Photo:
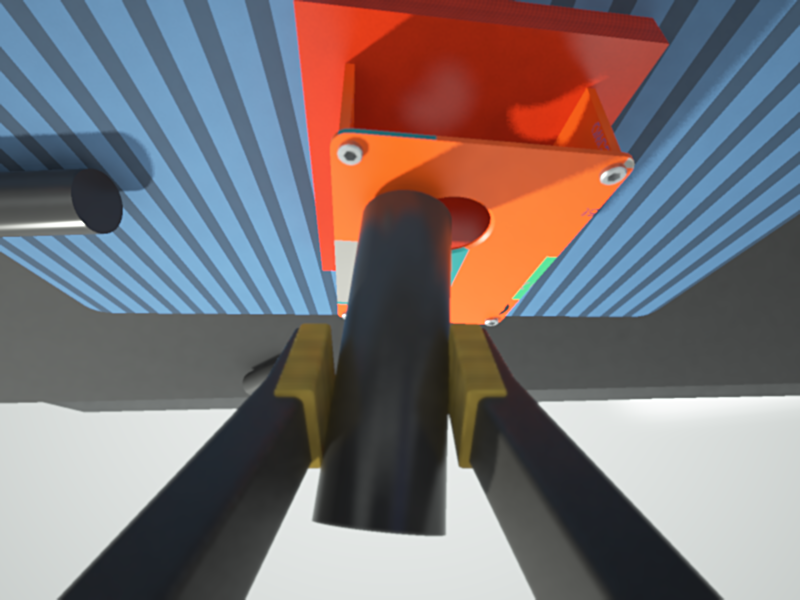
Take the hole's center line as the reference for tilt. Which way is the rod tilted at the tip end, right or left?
Right

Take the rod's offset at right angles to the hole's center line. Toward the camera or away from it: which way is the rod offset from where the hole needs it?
Toward

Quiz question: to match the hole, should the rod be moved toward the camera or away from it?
Away from it

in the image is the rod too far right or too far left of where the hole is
too far left
